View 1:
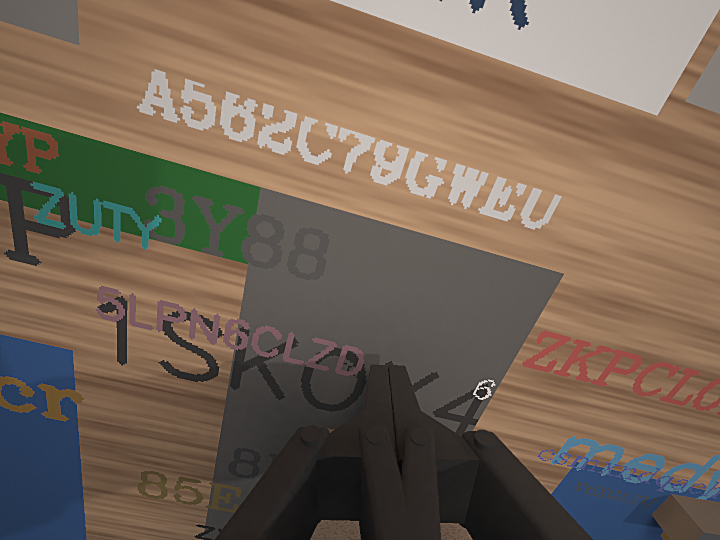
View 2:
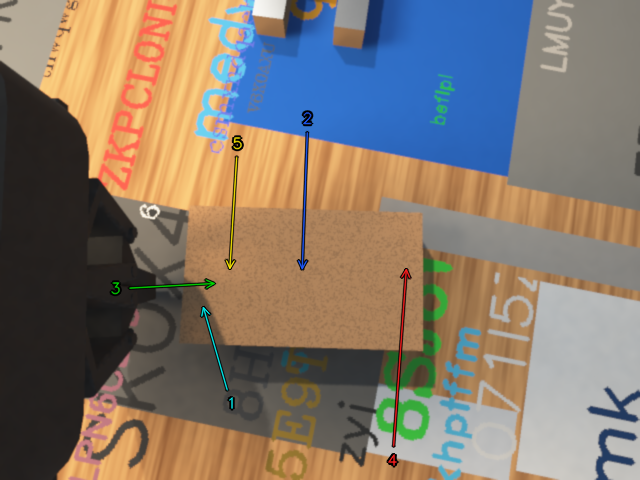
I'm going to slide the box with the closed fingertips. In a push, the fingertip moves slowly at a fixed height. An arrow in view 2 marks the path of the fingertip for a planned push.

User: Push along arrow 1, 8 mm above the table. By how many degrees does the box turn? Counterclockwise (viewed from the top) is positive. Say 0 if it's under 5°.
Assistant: -21
